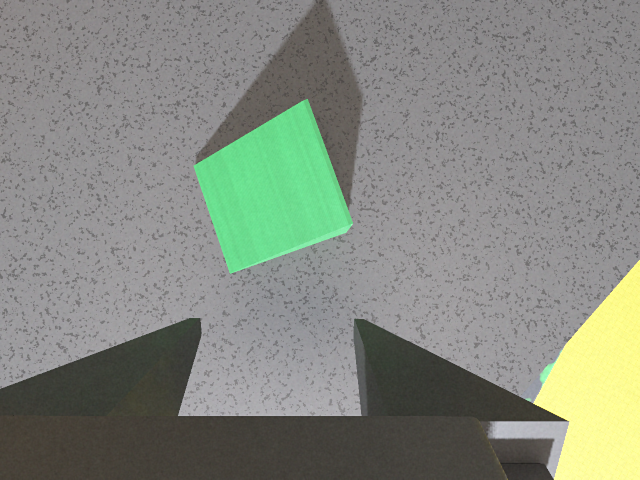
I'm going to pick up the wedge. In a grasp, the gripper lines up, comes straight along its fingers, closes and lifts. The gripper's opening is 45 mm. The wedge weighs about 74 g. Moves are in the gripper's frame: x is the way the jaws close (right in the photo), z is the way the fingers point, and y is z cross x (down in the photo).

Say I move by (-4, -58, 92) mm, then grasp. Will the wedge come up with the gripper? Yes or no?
No

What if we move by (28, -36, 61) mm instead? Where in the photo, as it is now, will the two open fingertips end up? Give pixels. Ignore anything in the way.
(301, 167) and (413, 168)

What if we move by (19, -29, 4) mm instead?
(266, 229) and (425, 230)

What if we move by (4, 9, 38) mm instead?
(238, 294) and (354, 294)

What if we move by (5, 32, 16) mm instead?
(232, 380) and (358, 381)
